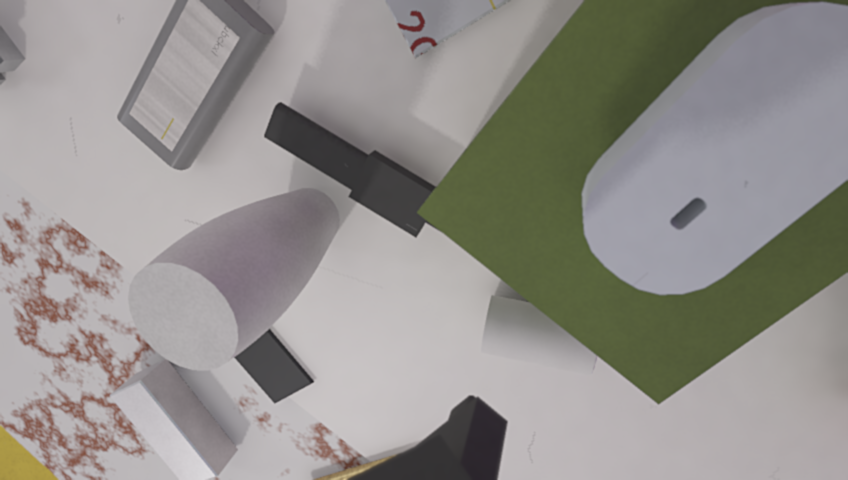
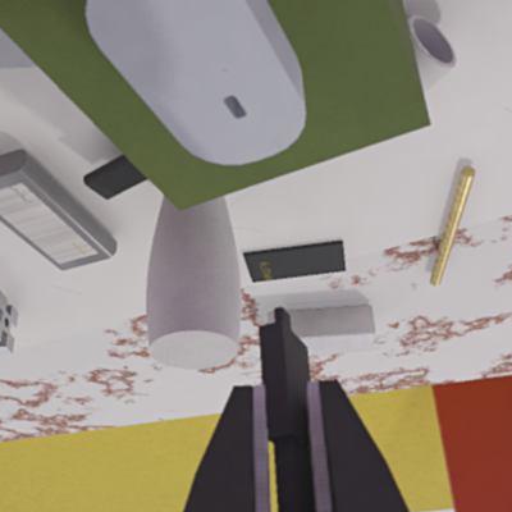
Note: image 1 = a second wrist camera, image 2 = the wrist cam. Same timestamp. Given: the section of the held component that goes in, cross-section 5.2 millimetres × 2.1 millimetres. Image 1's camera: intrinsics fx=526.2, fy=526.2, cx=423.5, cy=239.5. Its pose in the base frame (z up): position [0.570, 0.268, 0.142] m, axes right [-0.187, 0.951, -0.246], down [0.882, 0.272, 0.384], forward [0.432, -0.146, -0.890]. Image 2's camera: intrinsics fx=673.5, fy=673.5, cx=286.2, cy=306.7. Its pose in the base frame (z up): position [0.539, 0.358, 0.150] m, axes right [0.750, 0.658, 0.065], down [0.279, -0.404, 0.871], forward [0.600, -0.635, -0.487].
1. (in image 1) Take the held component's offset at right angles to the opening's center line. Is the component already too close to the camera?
No
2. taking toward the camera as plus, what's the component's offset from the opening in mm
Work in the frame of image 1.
-20.0 mm
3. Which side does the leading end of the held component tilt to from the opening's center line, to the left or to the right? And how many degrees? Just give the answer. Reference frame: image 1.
right, 1°
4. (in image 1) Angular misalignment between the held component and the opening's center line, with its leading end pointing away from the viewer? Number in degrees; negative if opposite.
-1
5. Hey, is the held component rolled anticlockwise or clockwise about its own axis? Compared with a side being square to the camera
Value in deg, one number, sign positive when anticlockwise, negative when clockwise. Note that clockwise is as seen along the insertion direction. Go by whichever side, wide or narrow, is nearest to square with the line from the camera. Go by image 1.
-27
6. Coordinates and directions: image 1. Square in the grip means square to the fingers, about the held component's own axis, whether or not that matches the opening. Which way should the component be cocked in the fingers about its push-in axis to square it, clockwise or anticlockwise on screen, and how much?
clockwise, 20°
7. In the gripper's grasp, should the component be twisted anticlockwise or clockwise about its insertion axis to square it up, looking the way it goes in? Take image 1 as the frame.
Clockwise
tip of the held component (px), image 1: [465, 406]
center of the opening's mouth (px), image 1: [688, 213]
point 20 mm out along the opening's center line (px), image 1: [724, 274]
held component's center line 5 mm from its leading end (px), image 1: [458, 432]
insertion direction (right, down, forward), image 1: [0.25, -0.38, 0.89]
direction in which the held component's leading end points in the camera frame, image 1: [0.26, -0.40, 0.88]
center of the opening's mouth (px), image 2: [235, 107]
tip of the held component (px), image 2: [282, 312]
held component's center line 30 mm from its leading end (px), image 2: [293, 456]
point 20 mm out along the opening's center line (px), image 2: [238, 199]
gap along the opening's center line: 20.5 mm
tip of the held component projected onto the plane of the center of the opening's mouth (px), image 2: [276, 230]
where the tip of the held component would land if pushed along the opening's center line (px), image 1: [486, 328]
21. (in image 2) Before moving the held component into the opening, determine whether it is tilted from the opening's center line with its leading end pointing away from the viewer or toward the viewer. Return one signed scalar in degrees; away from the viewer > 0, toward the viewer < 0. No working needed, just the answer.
-1
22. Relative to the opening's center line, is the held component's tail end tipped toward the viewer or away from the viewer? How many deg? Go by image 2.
away, 1°
